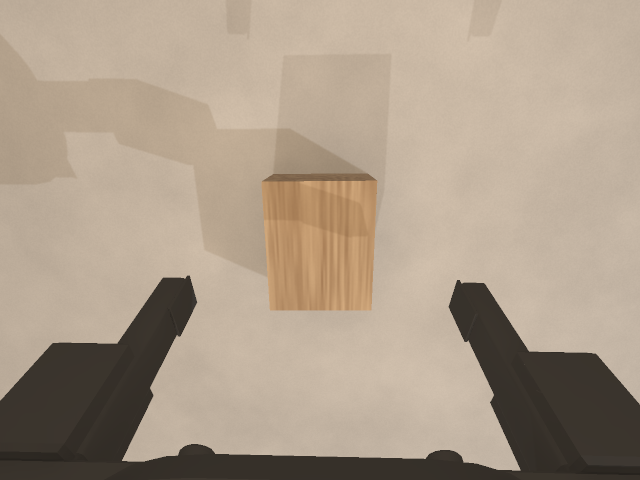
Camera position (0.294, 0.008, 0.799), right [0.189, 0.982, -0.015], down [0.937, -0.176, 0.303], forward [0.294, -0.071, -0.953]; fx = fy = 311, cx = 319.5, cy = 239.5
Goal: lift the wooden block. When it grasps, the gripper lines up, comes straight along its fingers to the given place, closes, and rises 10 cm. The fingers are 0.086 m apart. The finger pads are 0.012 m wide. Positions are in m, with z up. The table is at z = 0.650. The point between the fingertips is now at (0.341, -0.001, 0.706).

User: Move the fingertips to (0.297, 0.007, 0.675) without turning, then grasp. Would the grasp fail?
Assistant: Yes.

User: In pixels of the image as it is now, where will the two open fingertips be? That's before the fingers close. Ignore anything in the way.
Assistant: (210, 146) and (435, 149)

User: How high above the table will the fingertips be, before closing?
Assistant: 0.025 m
